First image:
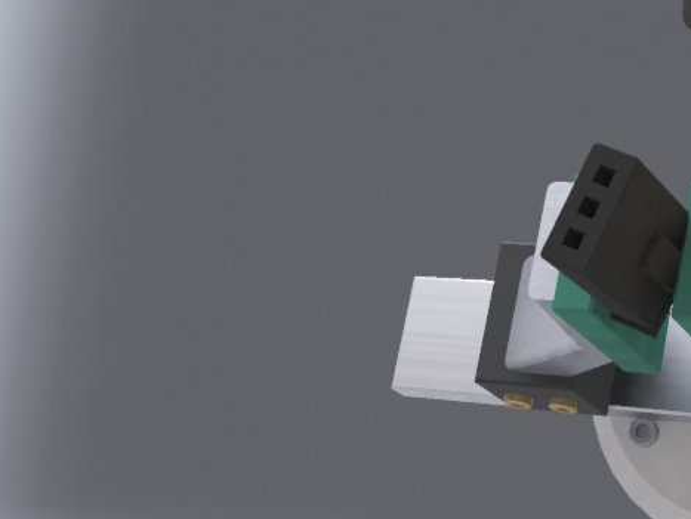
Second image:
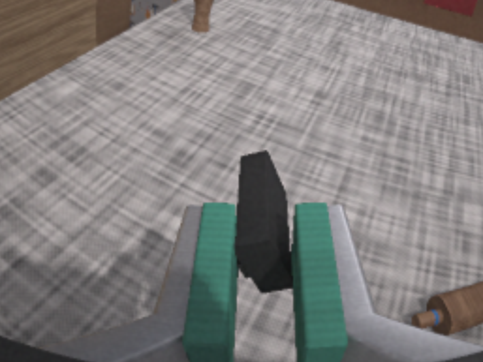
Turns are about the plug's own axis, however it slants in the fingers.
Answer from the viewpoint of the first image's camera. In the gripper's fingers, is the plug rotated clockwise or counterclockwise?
Clockwise
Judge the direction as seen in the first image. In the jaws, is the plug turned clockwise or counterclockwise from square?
Clockwise
